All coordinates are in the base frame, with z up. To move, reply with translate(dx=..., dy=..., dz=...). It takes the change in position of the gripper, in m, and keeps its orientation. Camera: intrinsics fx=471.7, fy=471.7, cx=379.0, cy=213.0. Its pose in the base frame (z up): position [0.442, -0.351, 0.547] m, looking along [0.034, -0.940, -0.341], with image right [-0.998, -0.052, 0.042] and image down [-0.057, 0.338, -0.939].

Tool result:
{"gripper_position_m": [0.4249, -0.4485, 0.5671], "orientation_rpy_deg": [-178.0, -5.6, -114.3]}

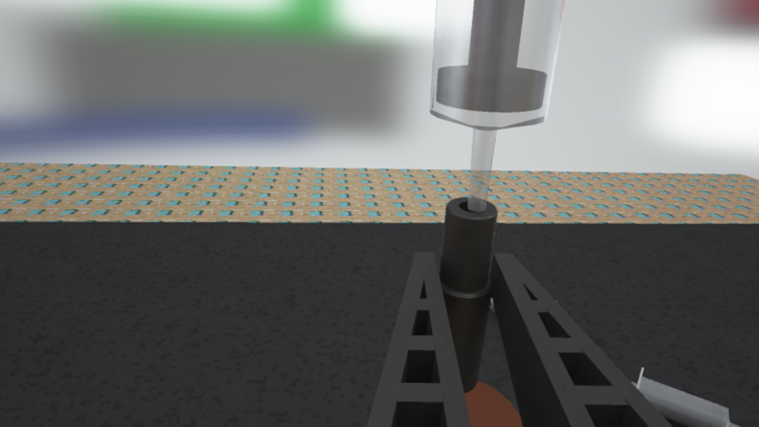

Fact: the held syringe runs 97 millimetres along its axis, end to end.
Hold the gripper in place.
translate(dx=0.0000, dy=0.0000, dz=0.0000)
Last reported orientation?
[-178.0, -5.6, -114.3]
